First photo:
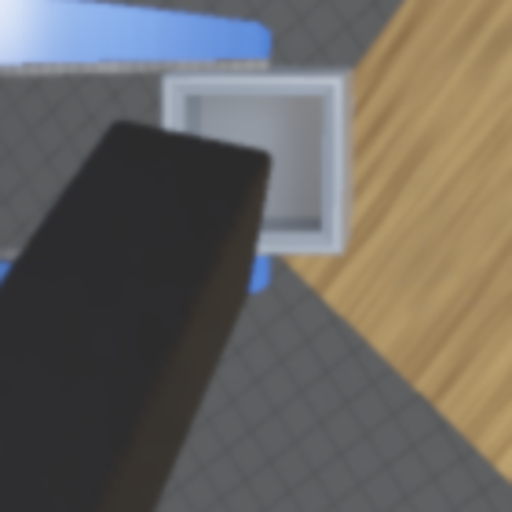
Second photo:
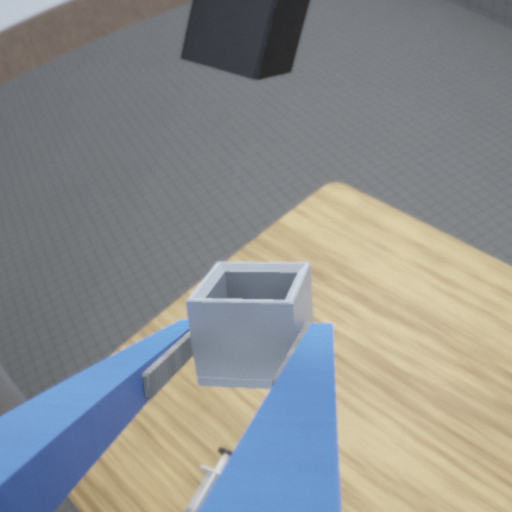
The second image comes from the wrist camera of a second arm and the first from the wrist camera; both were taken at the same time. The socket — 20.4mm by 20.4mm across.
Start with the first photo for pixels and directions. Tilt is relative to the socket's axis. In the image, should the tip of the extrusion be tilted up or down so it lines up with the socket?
down
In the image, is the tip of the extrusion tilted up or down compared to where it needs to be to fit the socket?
up
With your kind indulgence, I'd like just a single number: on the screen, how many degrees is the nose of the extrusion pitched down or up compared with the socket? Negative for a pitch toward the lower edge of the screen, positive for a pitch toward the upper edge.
+16°
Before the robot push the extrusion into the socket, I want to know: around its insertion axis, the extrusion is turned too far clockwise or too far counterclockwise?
Too far clockwise
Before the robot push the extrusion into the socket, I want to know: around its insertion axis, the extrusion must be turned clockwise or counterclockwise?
Counterclockwise
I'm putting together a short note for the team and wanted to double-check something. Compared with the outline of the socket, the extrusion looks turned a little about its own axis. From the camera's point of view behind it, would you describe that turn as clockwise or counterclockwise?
Clockwise
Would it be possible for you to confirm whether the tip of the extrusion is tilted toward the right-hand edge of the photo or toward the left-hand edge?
It is tilted toward the right-hand edge.
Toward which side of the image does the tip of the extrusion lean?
Right
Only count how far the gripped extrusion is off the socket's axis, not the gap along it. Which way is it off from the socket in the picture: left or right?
Left
